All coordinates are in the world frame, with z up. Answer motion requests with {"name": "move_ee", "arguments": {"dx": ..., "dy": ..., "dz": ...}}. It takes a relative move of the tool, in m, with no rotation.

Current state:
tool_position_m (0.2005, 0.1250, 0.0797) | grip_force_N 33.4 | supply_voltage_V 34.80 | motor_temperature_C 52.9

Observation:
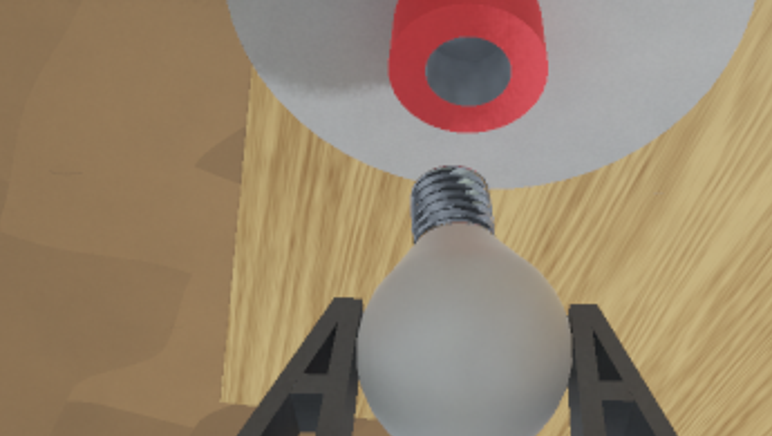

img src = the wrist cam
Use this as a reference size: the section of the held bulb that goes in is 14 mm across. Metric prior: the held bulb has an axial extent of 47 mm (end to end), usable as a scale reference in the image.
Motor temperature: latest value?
52.9 C
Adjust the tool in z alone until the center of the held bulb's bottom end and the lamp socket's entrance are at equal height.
{"name": "move_ee", "arguments": {"dx": 0.0000, "dy": 0.0000, "dz": -0.0150}}
